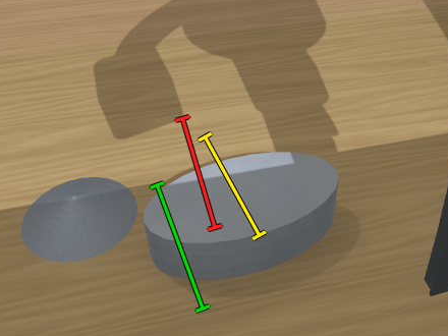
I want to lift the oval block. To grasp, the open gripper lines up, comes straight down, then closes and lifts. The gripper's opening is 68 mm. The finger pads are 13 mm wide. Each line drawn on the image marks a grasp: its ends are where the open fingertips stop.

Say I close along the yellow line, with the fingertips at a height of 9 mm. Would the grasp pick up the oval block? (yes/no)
no
